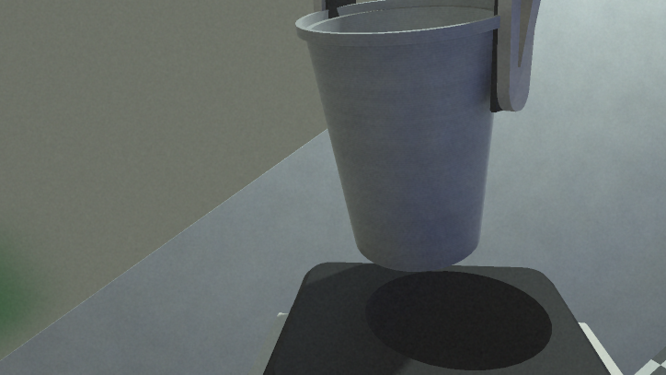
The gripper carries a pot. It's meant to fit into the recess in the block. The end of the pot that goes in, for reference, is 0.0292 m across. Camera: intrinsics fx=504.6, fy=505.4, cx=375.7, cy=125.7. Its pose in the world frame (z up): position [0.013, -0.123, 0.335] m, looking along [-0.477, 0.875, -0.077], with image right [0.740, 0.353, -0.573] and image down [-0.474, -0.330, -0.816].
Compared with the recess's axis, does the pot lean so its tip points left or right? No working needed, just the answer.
Right
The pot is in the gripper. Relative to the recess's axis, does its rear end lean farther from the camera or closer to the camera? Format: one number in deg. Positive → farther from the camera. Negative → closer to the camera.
-12
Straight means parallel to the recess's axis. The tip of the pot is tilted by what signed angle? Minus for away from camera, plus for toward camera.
-12°
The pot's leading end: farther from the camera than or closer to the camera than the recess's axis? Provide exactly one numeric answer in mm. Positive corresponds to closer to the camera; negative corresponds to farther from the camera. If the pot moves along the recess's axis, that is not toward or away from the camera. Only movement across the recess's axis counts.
-14
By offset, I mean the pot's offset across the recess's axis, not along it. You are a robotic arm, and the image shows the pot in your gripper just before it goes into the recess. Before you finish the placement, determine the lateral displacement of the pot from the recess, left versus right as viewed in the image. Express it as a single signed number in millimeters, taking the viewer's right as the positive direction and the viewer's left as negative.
-9 mm
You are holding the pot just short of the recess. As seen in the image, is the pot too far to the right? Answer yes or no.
No
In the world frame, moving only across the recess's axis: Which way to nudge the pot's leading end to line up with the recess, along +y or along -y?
-y
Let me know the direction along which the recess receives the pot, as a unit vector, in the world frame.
[-0.55, -0.18, -0.81]
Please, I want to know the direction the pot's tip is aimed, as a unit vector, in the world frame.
[-0.55, 0.04, -0.84]
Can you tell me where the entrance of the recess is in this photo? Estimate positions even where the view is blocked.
(456,311)
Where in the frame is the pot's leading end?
(417,232)
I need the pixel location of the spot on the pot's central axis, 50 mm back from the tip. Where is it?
(402,16)
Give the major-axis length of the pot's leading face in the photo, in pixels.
126 px
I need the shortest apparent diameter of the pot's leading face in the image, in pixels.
70 px
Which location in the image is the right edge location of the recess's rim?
(550,319)
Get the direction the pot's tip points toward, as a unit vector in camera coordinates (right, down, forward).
[0.09, 0.93, 0.36]
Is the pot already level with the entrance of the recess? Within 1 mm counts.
No
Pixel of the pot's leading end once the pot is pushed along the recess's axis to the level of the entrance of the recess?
(416,277)
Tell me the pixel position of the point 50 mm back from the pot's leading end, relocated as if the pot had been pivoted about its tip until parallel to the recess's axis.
(422,12)
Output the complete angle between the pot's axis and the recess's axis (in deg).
13°
